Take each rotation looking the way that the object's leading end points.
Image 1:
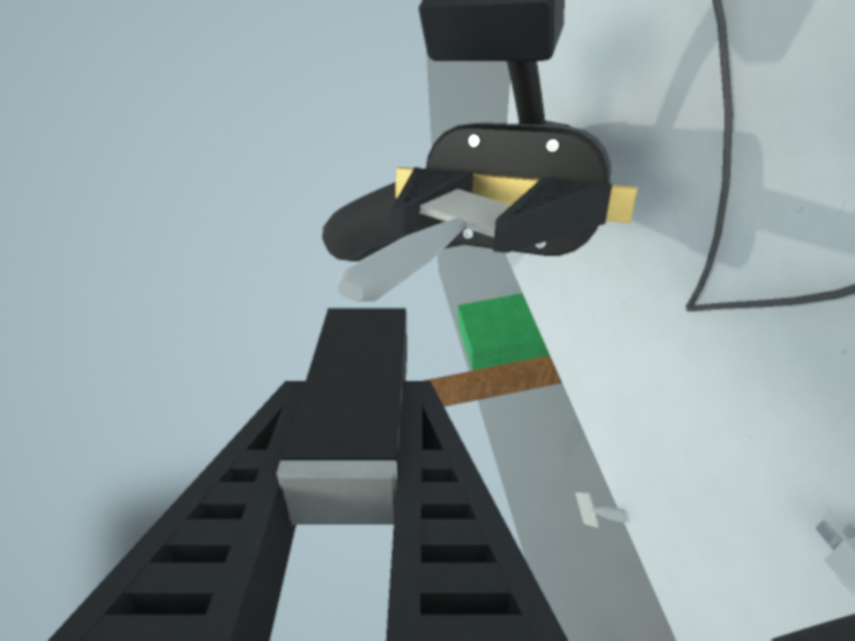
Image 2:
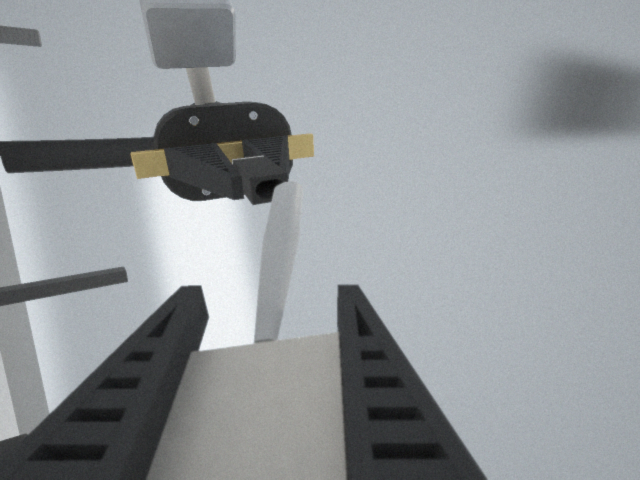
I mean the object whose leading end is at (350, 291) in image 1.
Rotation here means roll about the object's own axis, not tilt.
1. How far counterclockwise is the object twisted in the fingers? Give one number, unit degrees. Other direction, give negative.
11
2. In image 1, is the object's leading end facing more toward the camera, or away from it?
Toward
